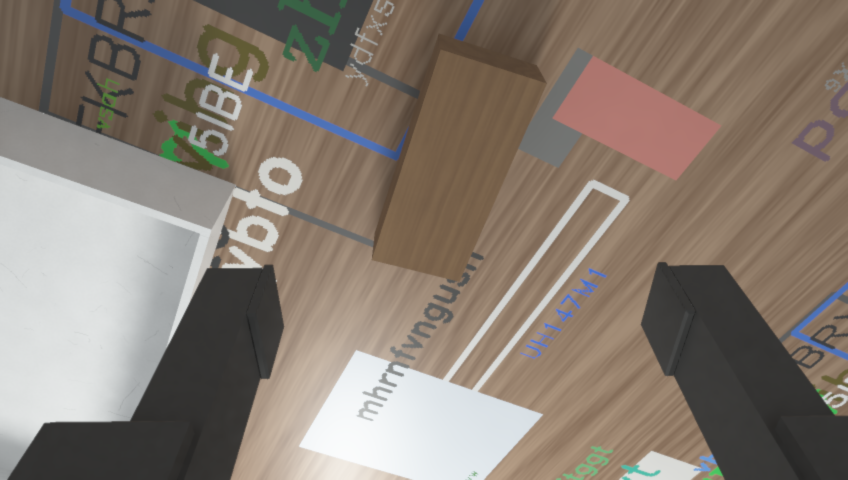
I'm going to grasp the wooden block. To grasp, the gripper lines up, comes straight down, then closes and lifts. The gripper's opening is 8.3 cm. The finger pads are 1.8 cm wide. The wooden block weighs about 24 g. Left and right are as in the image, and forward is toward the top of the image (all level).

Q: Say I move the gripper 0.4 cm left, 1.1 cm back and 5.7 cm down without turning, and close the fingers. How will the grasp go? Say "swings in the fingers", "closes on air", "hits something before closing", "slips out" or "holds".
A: closes on air
